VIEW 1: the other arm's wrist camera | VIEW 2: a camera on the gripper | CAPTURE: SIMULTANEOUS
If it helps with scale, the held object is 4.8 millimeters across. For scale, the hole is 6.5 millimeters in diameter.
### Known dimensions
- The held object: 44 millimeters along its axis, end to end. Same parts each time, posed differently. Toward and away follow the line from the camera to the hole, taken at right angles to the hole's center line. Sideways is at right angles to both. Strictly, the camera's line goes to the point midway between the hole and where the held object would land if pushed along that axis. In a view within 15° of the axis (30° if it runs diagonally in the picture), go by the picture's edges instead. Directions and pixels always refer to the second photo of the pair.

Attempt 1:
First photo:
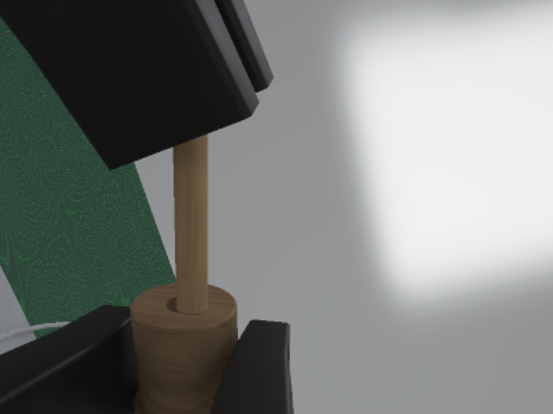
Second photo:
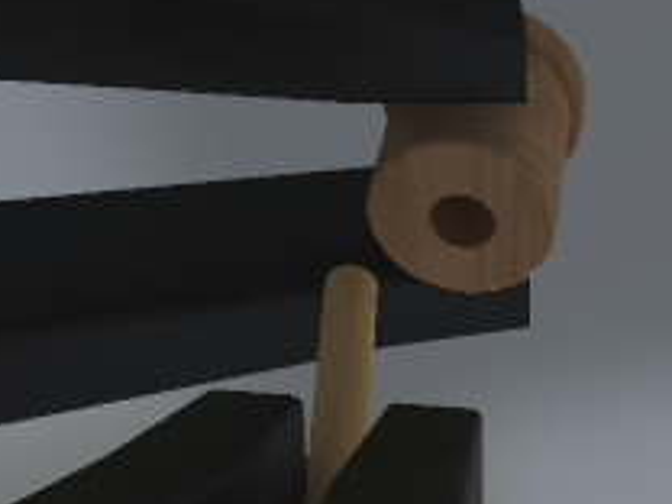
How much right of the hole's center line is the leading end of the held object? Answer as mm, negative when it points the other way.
-8.8

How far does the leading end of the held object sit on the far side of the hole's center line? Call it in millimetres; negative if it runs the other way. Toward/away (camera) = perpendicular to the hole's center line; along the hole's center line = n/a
6.9

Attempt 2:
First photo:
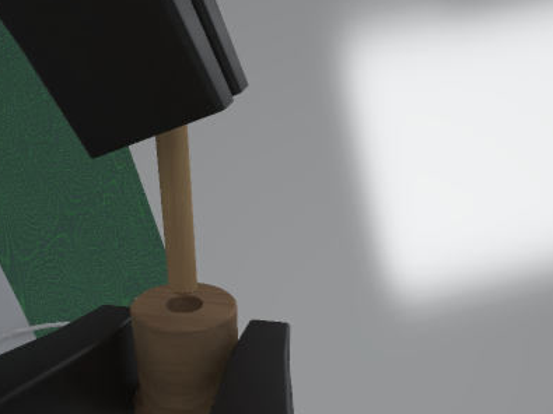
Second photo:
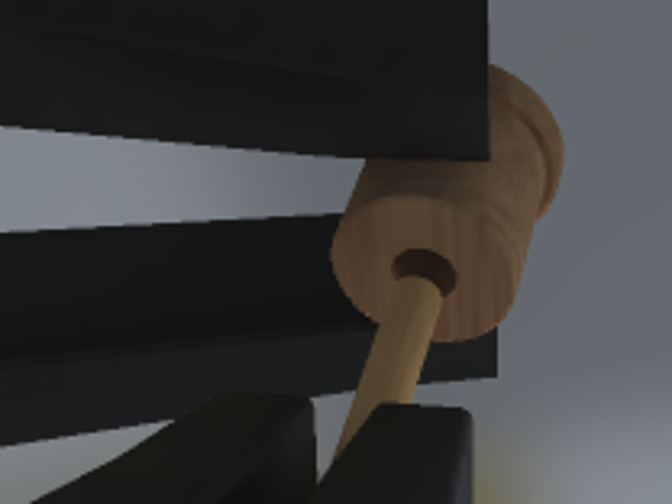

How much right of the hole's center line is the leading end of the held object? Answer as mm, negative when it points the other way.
0.0

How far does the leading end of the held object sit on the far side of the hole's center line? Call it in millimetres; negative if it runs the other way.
0.0
